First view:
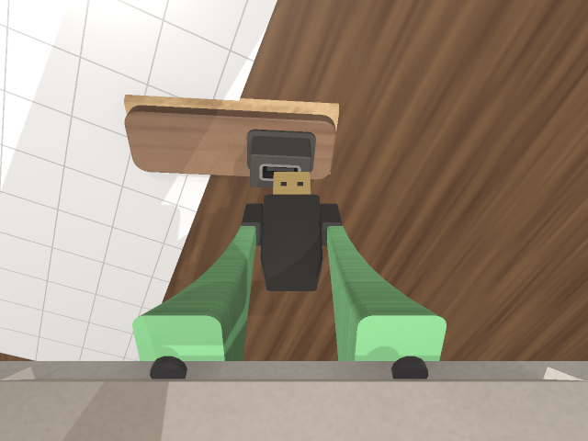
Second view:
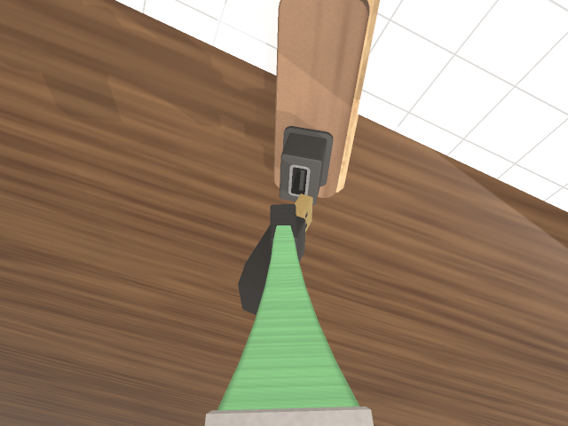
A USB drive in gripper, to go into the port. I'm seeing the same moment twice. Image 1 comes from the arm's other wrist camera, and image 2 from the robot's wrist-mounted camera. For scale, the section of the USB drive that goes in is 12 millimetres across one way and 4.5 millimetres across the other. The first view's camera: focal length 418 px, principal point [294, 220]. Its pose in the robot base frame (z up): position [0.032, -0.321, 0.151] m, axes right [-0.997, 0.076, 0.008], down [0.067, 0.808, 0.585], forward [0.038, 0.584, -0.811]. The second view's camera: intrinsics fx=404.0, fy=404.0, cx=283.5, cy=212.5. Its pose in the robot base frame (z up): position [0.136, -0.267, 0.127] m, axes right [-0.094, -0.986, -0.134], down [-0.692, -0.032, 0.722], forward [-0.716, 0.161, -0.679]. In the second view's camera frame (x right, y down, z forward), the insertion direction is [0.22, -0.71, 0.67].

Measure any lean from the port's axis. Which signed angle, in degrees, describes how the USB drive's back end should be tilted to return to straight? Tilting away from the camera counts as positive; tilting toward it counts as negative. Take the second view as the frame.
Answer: -2°
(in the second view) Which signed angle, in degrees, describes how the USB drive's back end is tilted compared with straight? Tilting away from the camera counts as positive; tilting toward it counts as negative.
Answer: +2°
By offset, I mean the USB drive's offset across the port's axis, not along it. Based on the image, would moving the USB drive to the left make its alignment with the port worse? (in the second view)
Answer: No
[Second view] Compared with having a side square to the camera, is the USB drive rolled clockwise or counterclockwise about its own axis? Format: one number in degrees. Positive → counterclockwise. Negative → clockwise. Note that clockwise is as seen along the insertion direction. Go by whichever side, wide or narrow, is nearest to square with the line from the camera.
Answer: 19
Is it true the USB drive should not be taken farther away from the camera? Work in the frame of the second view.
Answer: Yes
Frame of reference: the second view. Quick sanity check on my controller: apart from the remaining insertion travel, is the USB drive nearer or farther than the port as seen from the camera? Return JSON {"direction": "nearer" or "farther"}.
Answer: {"direction": "farther"}
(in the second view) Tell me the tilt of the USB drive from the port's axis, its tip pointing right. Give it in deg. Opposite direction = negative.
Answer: 11
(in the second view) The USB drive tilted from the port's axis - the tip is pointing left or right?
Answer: Right
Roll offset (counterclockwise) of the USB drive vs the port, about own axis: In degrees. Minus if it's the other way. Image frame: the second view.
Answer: 3
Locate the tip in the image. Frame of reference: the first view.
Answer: [291, 175]
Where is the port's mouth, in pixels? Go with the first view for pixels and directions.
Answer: [280, 173]
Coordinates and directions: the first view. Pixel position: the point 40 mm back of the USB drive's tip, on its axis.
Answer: [291, 282]
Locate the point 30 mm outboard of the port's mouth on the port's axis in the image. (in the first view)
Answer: [277, 230]
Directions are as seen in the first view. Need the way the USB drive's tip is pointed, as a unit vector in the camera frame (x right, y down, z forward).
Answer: [0.00, -0.79, 0.61]
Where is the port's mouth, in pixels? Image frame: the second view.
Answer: [298, 181]
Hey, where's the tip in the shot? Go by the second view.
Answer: [306, 207]
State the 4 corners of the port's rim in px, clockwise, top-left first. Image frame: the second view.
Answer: [292, 166], [307, 169], [304, 195], [290, 193]
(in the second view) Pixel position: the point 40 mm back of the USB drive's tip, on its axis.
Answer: [253, 299]
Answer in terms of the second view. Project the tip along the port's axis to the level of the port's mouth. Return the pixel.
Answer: [310, 192]
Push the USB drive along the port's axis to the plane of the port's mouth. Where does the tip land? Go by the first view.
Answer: [291, 162]
